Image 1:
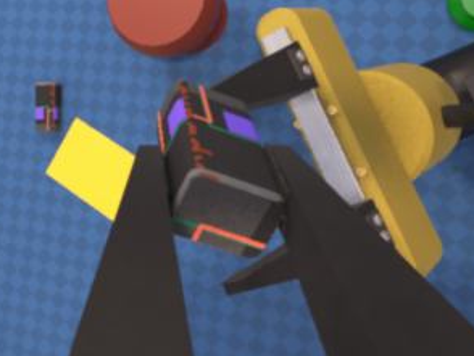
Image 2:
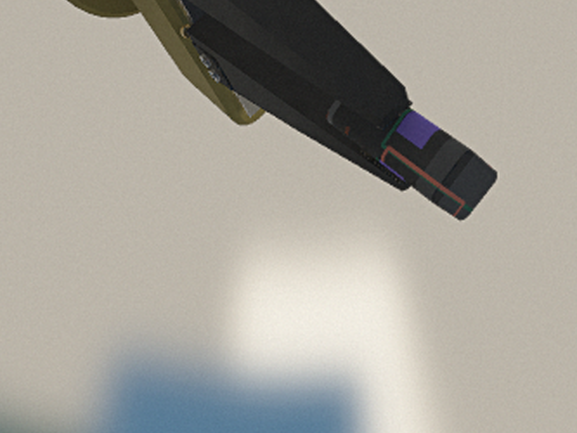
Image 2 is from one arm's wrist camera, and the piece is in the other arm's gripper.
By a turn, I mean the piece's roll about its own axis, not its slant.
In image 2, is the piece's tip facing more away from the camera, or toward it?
Toward

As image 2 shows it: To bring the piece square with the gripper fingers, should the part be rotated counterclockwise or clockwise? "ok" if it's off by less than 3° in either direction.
Clockwise
